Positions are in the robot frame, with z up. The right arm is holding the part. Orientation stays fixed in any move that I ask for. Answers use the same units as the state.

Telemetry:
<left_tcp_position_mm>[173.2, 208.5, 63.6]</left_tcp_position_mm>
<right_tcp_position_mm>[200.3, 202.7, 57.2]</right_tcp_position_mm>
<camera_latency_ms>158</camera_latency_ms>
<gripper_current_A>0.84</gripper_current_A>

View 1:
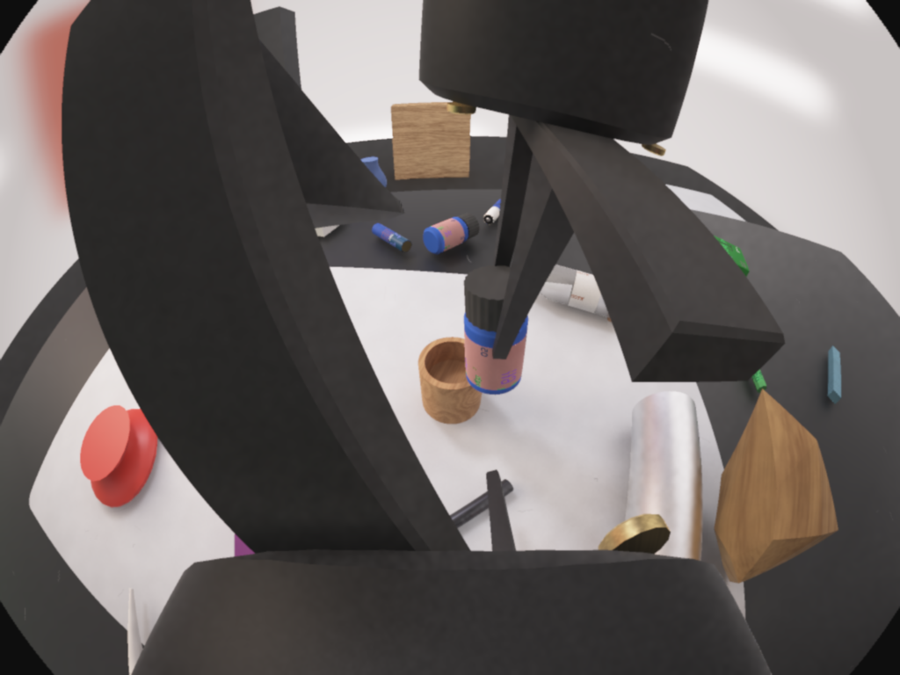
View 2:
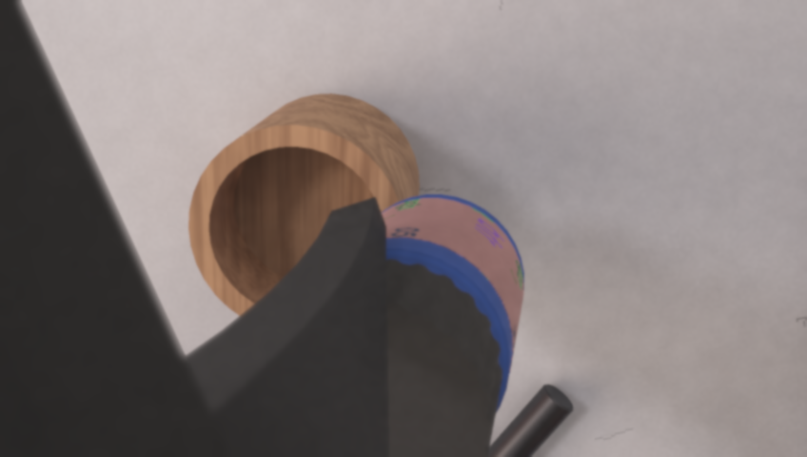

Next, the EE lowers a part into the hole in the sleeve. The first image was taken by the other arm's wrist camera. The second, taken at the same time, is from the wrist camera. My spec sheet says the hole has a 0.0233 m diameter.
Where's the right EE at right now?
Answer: [200.3, 202.7, 57.2]
